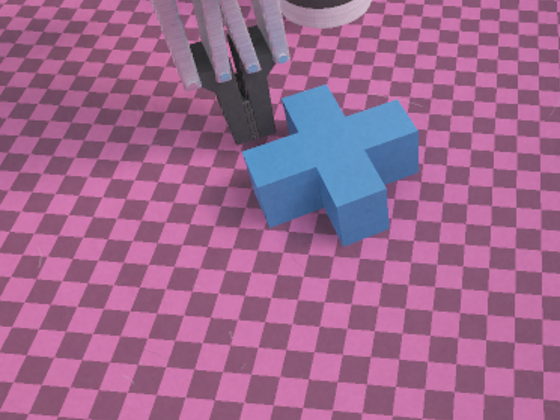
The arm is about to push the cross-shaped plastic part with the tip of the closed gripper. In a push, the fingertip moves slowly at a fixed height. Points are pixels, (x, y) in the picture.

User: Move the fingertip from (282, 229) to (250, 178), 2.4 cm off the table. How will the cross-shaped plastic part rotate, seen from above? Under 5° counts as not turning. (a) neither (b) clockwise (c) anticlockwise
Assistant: b

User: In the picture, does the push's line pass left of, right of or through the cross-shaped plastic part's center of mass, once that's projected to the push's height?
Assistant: Left of it

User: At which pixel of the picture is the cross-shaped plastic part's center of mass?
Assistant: (334, 162)

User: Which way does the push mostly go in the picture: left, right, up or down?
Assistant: up
